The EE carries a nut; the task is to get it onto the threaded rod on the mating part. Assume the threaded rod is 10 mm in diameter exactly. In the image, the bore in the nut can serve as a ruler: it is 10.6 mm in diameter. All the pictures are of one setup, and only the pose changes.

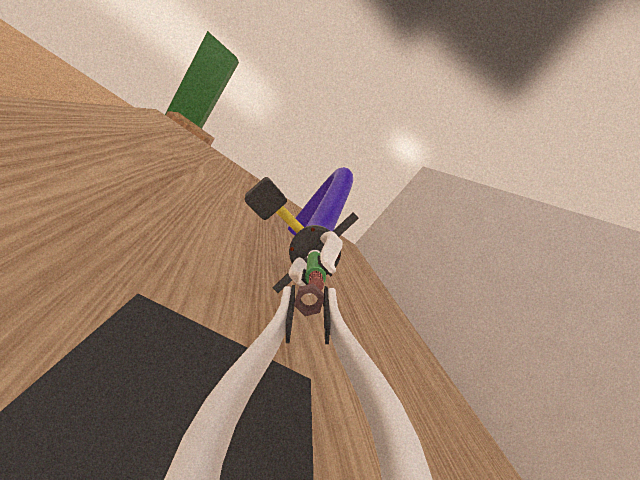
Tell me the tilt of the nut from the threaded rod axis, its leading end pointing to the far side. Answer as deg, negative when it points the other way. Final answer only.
0.0
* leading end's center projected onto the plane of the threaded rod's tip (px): (309, 296)
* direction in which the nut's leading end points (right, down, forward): [-0.03, -0.10, 0.99]
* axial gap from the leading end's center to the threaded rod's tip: 1 mm

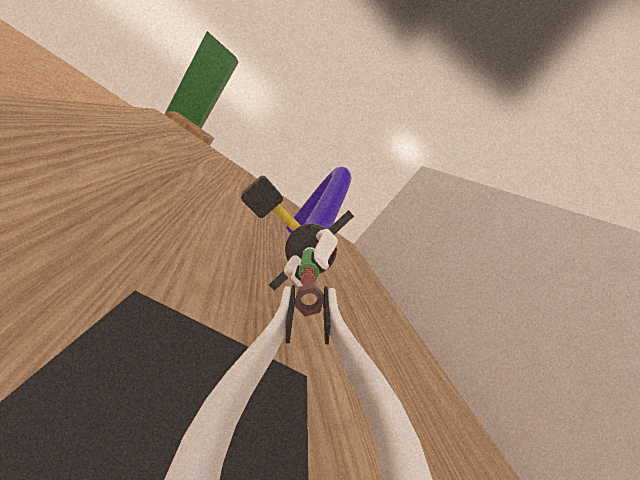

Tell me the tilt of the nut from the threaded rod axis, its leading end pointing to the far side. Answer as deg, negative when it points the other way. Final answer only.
-0.7
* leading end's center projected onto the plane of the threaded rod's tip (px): (309, 294)
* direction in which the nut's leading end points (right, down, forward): [-0.08, -0.12, 0.99]
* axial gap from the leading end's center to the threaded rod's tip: 4 mm

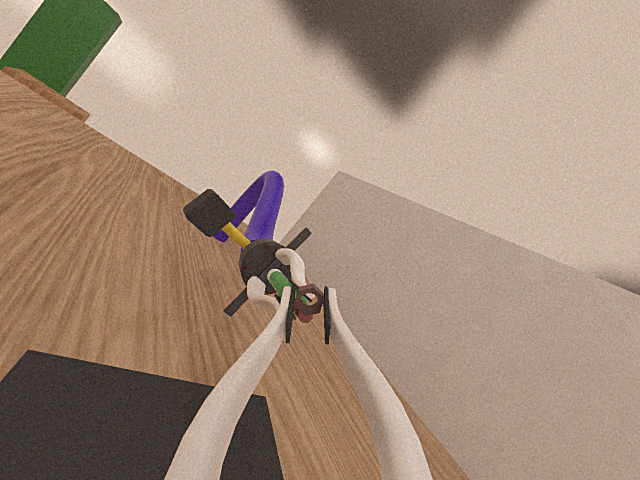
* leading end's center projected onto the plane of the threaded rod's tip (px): (307, 295)
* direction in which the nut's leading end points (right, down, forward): [-0.03, -0.10, 0.99]
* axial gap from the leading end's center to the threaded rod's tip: 3 mm

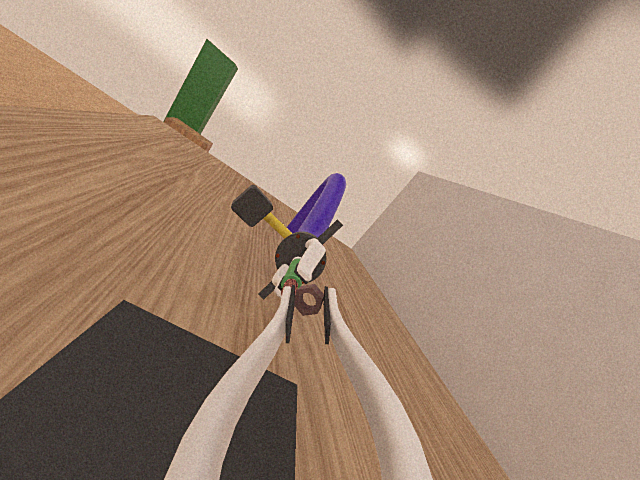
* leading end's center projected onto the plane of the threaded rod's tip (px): (311, 294)
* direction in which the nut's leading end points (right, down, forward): [0.24, -0.07, 0.97]
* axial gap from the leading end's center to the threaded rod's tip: 5 mm

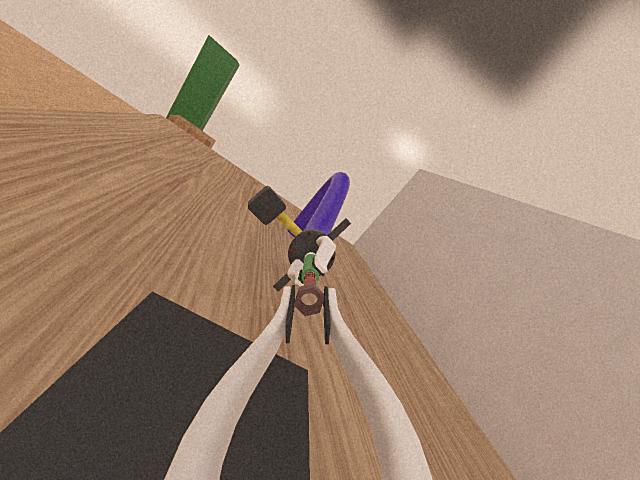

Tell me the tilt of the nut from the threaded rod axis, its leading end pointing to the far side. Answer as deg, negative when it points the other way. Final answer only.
0.0
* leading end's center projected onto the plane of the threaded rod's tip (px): (309, 283)
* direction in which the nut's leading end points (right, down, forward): [-0.03, -0.10, 0.99]

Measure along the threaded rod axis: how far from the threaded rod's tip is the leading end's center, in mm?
Unclear from this far: probably 24 to 43 mm. A closer look would settle it.

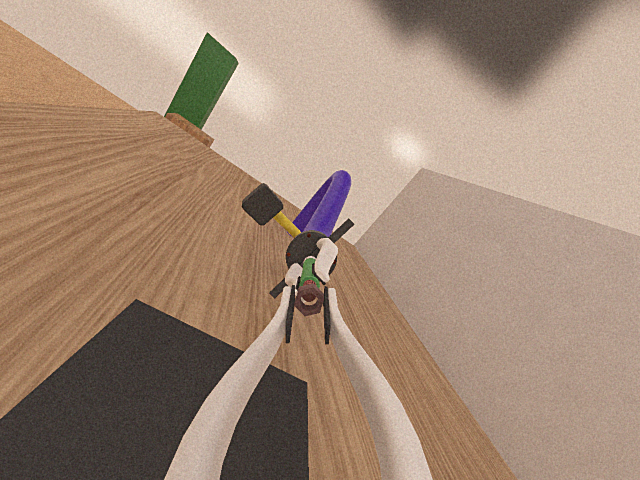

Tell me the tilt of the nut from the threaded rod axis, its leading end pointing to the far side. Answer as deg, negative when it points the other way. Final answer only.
0.0
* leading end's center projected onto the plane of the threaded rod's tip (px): (309, 294)
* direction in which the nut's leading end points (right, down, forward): [-0.03, -0.10, 0.99]
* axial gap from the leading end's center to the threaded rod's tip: 4 mm

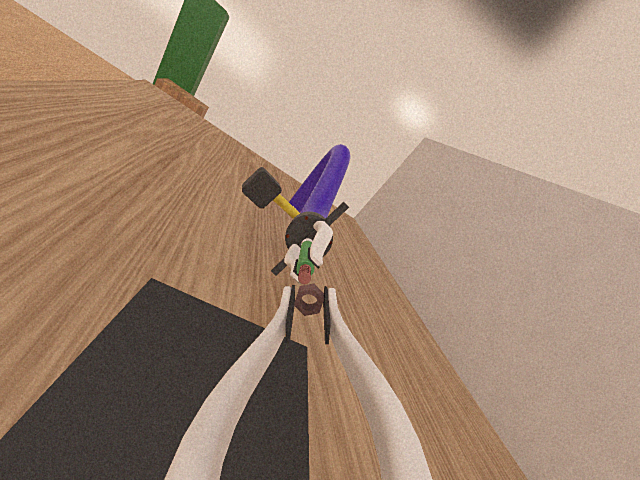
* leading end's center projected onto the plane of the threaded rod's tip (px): (310, 278)
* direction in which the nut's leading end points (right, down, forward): [0.05, -0.23, 0.97]
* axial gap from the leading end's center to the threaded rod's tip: 29 mm

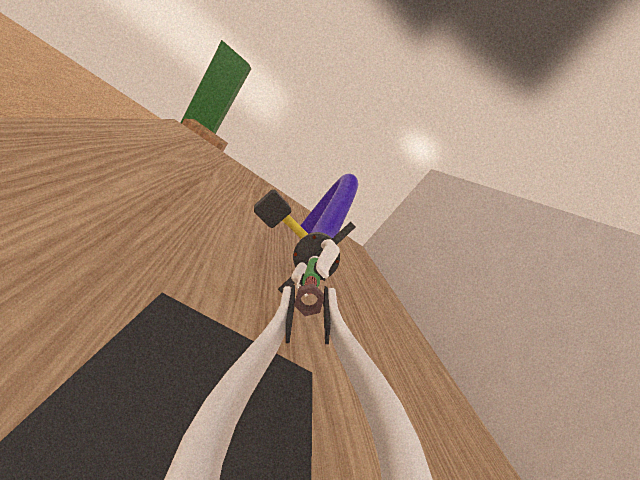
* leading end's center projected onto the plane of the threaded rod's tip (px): (311, 283)
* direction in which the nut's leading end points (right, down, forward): [-0.03, -0.10, 0.99]
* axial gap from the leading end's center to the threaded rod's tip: 30 mm
